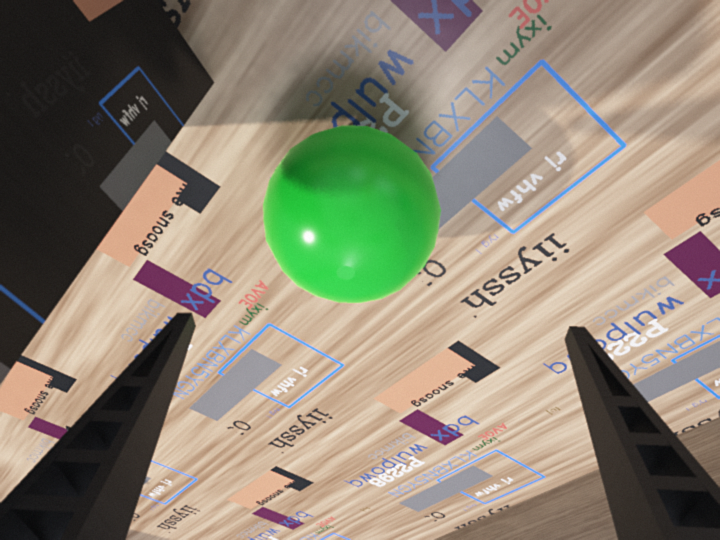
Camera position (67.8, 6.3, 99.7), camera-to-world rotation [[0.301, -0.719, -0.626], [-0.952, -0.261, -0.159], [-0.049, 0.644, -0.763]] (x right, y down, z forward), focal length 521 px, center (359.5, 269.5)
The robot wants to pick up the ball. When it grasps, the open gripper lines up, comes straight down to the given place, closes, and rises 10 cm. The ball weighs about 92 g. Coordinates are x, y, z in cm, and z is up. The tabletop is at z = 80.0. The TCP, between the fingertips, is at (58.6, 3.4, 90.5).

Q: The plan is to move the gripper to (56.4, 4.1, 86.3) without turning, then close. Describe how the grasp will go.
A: It slips out of the fingers as they lift.

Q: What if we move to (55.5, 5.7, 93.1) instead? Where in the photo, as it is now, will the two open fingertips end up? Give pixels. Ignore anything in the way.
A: (58, 455) and (439, 472)

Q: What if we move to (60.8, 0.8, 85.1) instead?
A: (330, 172) and (633, 180)

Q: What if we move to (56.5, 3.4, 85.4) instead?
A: (229, 258) and (496, 266)

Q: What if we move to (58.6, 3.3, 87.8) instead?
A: (222, 255) and (545, 265)

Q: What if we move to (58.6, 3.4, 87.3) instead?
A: (224, 245) and (539, 254)

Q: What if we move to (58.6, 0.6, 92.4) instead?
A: (288, 405) and (695, 422)

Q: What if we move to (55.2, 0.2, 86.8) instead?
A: (301, 329) and (565, 339)

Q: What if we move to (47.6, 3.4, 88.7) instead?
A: (179, 463) and (407, 473)
